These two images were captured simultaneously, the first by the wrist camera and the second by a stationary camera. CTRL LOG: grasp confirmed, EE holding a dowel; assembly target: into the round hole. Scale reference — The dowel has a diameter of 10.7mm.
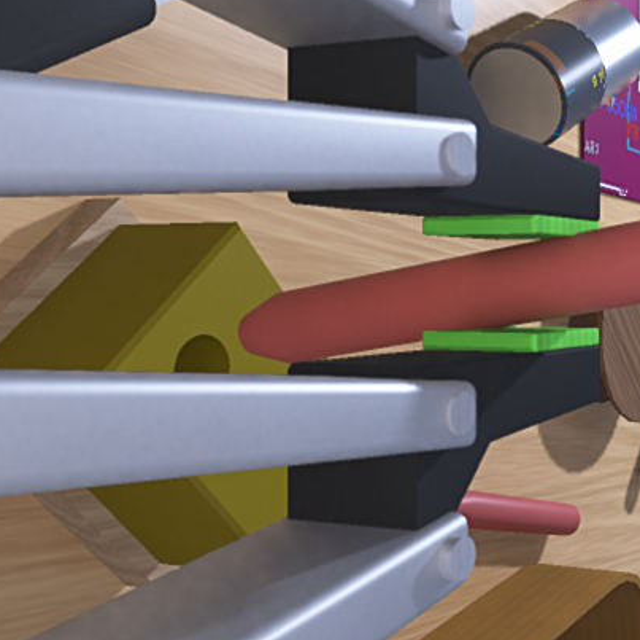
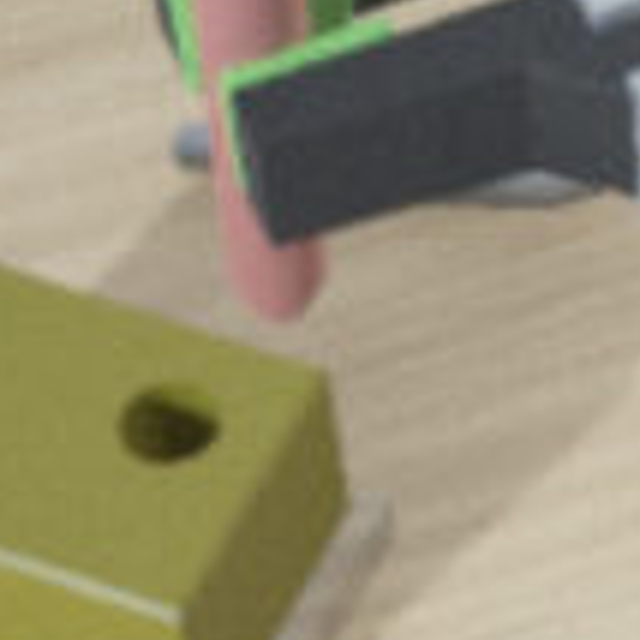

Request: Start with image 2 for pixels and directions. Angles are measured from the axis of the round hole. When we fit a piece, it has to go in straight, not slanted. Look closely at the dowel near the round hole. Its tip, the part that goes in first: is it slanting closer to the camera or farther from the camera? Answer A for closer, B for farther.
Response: B
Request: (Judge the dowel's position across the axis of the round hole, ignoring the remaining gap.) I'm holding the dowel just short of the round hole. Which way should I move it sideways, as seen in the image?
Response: Left.
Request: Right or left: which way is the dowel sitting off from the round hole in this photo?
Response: right
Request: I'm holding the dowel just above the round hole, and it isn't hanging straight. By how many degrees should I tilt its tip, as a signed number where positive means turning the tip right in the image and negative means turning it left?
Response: 2°
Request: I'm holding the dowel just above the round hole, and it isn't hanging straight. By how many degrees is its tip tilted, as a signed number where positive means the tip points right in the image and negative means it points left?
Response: -2°
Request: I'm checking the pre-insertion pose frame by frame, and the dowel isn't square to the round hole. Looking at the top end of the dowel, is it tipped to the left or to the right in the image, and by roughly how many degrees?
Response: To the right, about 2°
